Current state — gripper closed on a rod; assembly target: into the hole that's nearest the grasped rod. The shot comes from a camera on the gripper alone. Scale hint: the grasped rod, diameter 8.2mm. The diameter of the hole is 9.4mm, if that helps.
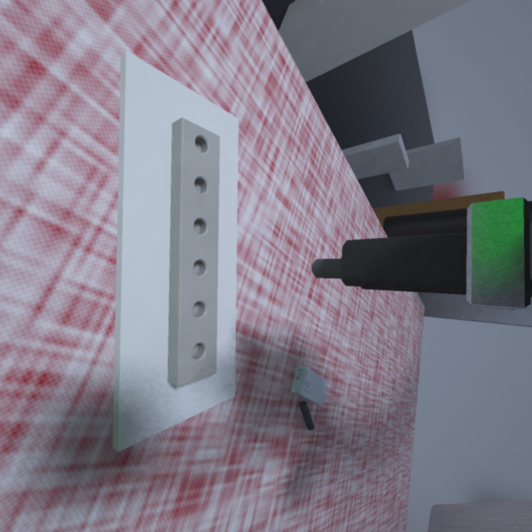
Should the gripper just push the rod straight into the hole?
Yes. It's lined up and straight, so slide it straight in.

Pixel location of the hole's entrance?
(200, 268)

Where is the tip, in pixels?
(314, 268)

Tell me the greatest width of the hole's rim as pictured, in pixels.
15 px

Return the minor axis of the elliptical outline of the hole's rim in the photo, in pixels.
12 px

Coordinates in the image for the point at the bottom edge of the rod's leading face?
(314, 274)

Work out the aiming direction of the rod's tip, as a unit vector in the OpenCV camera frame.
[-0.77, 0.00, 0.64]

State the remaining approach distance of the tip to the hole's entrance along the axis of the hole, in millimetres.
79.2 mm

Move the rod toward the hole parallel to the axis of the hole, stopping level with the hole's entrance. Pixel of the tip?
(200, 268)
